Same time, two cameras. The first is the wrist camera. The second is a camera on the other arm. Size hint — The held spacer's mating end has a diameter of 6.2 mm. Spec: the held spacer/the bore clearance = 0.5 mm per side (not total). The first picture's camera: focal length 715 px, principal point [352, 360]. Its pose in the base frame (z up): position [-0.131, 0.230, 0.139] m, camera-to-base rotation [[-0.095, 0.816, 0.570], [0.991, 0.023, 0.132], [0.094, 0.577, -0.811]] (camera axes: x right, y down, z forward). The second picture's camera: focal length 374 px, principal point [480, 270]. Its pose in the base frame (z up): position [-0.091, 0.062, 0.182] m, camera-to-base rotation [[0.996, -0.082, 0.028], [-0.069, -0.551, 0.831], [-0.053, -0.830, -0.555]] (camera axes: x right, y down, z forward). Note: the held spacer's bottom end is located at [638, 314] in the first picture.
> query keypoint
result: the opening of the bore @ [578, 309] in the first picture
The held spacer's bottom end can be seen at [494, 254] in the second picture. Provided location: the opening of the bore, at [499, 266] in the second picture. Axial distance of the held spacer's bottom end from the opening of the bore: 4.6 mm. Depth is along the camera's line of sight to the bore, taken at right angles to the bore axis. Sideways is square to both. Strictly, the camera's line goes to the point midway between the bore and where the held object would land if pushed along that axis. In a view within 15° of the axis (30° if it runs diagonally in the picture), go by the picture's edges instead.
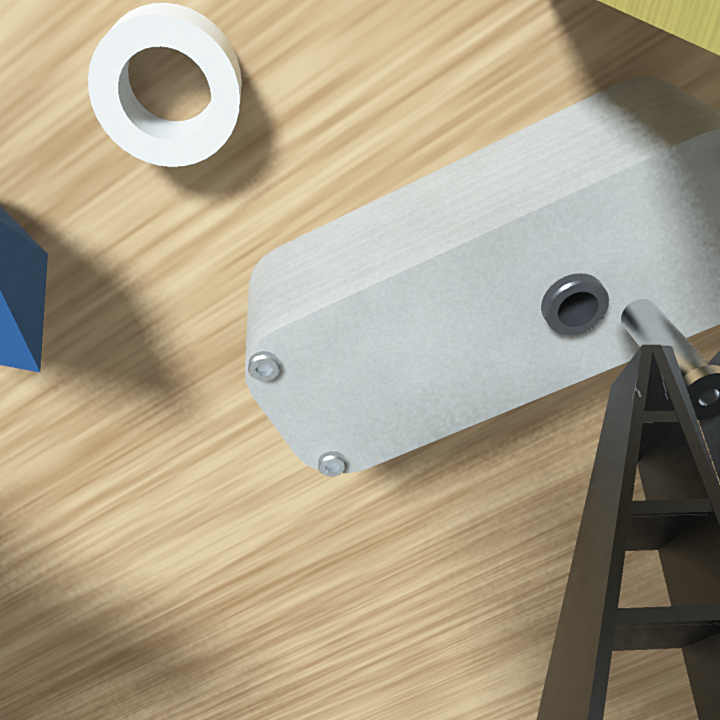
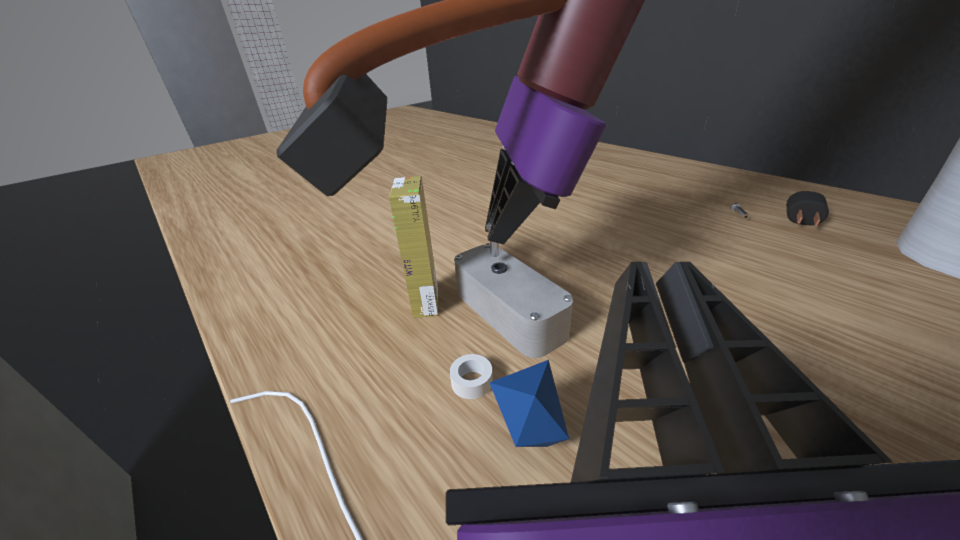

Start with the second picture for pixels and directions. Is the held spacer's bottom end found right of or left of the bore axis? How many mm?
Left, 2.8 mm

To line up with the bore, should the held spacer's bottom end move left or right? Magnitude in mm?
Right, 2.8 mm

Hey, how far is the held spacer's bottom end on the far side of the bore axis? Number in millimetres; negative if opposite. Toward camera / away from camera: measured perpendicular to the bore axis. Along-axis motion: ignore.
8.5

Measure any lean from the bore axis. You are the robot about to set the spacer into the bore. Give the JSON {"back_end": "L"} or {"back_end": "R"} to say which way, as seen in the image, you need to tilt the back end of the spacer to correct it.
{"back_end": "R"}

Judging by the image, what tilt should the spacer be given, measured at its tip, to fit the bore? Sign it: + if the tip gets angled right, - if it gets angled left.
-2°
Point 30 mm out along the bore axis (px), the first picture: [651, 418]
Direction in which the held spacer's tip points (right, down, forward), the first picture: [-0.08, -0.54, 0.84]
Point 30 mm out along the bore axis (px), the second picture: [498, 229]
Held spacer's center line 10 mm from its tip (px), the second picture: [493, 243]
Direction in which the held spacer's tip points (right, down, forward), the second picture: [0.09, 0.82, 0.57]
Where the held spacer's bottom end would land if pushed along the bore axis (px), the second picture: [495, 260]
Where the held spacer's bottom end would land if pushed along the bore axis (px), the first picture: [627, 301]
